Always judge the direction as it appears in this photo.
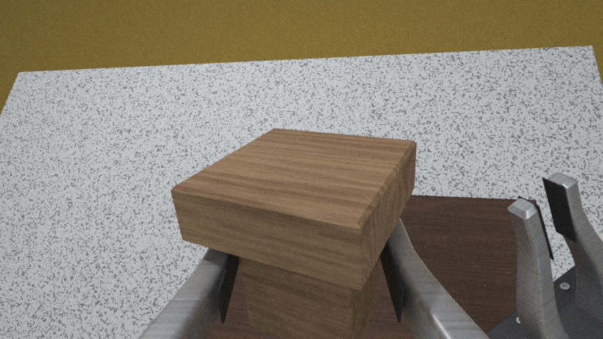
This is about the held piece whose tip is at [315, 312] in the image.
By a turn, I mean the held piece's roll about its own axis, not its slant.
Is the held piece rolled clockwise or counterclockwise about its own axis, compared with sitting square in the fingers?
Clockwise
